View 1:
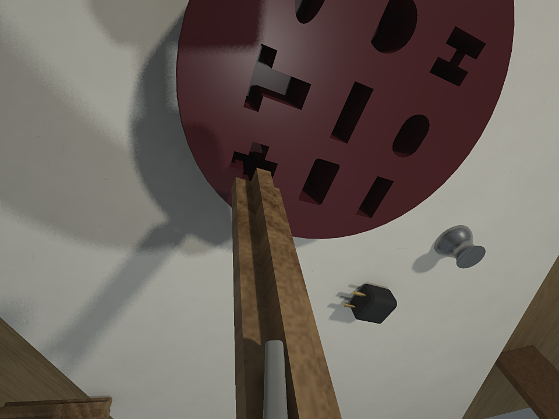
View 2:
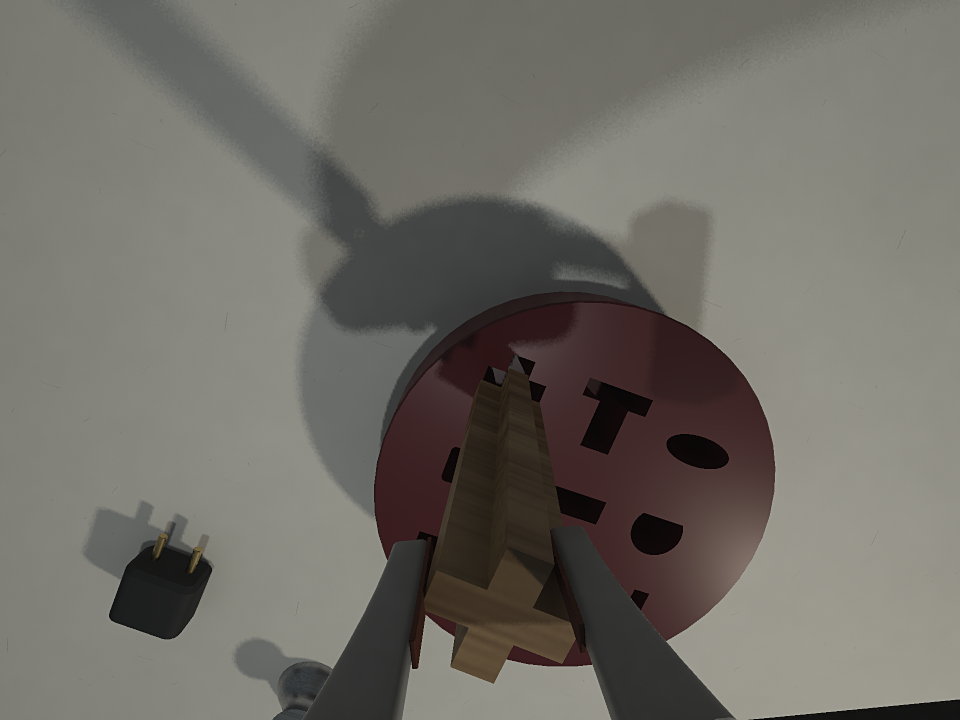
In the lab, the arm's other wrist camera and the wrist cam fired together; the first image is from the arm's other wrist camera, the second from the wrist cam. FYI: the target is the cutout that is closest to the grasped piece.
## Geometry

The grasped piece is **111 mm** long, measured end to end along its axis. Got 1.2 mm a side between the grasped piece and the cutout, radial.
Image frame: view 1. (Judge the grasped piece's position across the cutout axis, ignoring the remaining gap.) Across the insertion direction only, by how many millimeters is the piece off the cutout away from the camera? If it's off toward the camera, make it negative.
+4.6 mm

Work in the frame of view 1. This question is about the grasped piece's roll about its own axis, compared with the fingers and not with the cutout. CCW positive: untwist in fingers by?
+26°

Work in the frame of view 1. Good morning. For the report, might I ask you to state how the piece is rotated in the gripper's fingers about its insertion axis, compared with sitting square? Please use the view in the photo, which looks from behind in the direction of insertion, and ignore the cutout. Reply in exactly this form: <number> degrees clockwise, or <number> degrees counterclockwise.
26 degrees clockwise

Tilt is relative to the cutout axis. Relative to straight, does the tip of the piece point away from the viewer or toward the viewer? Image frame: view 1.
toward

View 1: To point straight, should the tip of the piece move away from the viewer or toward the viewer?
away
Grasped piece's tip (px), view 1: [255, 188]
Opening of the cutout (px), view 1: [254, 165]
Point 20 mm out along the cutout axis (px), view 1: [256, 179]
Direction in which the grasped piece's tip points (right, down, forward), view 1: [-0.15, -0.61, 0.78]
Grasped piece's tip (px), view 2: [506, 400]
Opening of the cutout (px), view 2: [513, 386]
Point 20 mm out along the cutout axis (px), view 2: [518, 401]
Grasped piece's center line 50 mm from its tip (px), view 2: [505, 454]
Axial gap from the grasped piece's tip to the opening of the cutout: 21.2 mm
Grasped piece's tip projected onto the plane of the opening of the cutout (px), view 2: [502, 384]
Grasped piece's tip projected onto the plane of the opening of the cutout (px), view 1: [253, 172]

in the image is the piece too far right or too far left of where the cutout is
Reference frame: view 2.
too far left

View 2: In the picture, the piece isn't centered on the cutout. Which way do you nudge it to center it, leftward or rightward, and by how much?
Rightward, 4.2 mm
